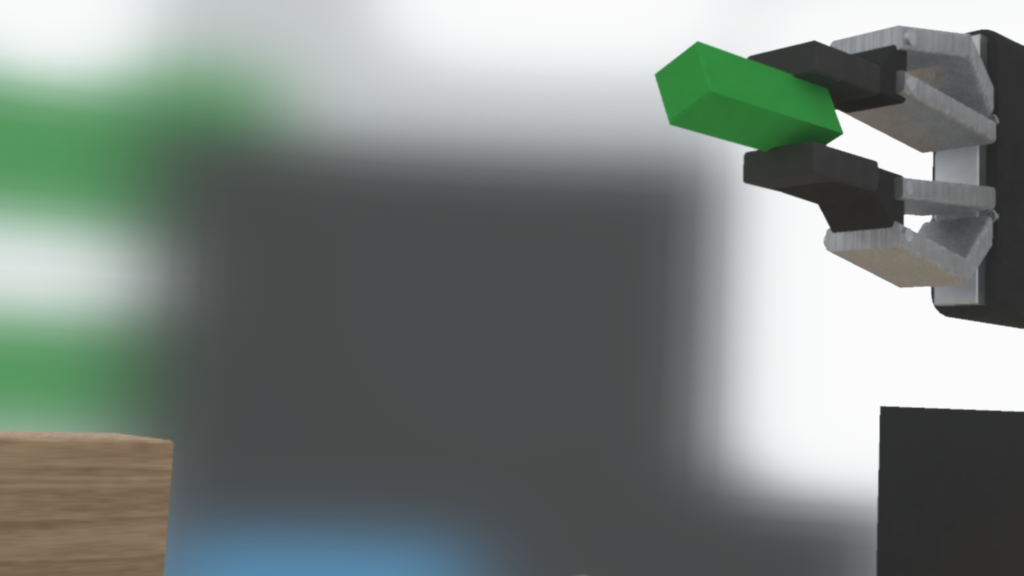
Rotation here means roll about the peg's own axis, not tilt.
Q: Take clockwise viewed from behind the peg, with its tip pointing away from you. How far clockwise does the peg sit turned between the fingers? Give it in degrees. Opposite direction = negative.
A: +23
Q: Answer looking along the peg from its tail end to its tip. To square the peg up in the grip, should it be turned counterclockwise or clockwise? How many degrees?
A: counterclockwise, 23°
